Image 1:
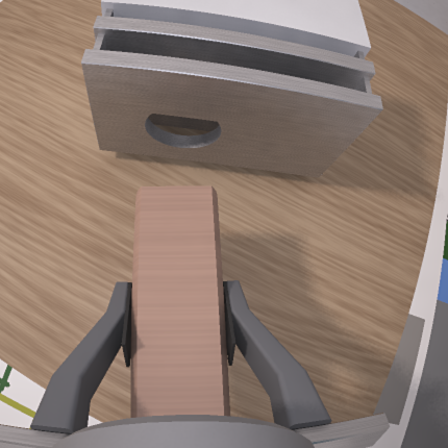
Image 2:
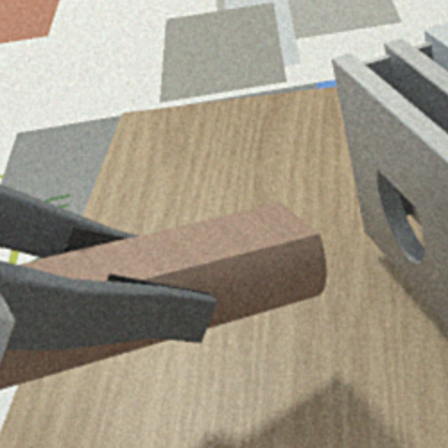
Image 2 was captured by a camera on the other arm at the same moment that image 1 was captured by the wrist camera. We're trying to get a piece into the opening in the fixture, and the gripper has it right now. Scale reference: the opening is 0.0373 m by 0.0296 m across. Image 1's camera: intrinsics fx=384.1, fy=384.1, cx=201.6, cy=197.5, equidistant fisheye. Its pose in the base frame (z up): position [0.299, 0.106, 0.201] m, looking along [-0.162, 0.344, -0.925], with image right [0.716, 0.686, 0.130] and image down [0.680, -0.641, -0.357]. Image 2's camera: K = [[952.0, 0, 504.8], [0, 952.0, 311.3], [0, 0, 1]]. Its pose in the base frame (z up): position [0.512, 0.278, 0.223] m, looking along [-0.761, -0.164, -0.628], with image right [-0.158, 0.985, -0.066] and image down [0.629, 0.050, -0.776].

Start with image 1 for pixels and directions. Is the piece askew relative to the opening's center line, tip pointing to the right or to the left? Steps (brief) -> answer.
Tip at [176, 198]
50 mm back along its center line: [178, 310]
If it were straight, that would be at [165, 312]
The difference has a component of 12.1 px to the right
At about 2.53 px/mm, that's 12.1 / 2.53 = 4.8 mm
Its tail end leans asin(4.8 / 50) = 6° that way, so its tip points to the left
Answer: Left
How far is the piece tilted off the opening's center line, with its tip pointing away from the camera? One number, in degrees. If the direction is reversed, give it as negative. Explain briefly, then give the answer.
If it were straight, the piece would be seen about 69° from end-on
It's seen about 60° from end-on
Its tail end leans 69 - 60 = 9° nearer to the camera, so its tip points further from the camera
Answer: 9
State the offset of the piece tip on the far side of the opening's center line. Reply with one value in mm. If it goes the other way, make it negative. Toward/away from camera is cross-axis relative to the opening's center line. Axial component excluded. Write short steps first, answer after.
Image 1: tip at [176, 198], opening at [182, 129]
Image 2: tip at [302, 245], opening at [400, 213]
Let g be the gap along the axis, d the offset away from image 1's camera, and s the offset to the right in image 1
s ≈ 0.7 mm
In image 1 it looks 30.3 mm out along the axis: 0.85 g + 0.52 d = 30.3
In image 2 it looks -1.3 mm across the axis (down is positive): 0.84 d + 0.54 s = -1.3
Solving: g = 36.9 mm, d = -2.0 mm
Answer: -2.0
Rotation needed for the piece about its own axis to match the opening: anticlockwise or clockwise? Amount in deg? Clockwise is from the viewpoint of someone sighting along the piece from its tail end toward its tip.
Clockwise, 5°
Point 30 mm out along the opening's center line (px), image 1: [176, 185]
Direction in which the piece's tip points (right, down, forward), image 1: [-0.04, -0.86, 0.50]
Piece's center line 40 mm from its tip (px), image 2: [185, 276]
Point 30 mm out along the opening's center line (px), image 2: [321, 242]
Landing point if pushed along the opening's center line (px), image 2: [400, 210]
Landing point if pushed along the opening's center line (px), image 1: [184, 127]
